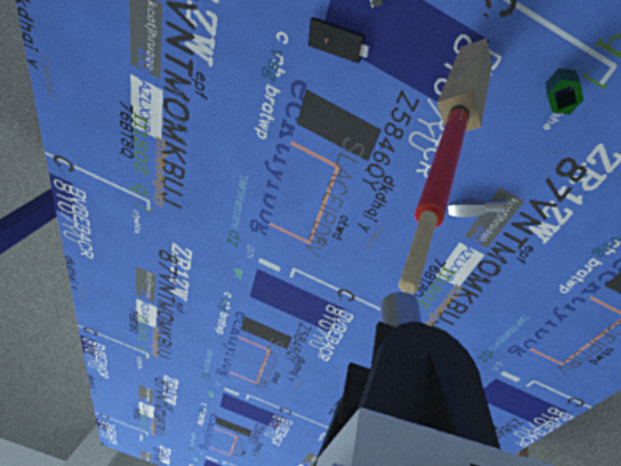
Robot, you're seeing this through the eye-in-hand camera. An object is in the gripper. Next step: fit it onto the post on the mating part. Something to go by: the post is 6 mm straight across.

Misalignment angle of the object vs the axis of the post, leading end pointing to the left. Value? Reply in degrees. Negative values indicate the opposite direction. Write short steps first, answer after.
Leading end at x=399, y=304
10 mm back along its center line: x=402, y=334
If it were straight, that would be at x=391, y=331
The difference has a component of 11.6 px to the right
At about 3.97 px/mm, that's 11.6 / 3.97 = 2.9 mm
Its tail end leans asin(2.9 / 10) = 17° that way, so its leading end points to the left
So: +17
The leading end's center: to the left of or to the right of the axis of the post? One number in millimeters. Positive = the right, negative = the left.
-1.0
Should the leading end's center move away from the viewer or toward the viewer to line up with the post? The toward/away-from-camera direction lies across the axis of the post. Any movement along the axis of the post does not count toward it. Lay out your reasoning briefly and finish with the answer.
Leading end at x=399, y=304, post at x=408, y=288
Gap along the axis ≈ 10.6 mm
Pushed straight on, it lands at x=407, y=278
Its miss has a component of 8.6 px toward the viewer
Scale that way ≈ 2.51 px/mm
Offset = 8.6 / 2.51 = 3.4 mm
So: away
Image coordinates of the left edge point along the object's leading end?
x=380, y=302
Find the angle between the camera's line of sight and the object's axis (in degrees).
49°
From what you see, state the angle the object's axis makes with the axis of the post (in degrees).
17°
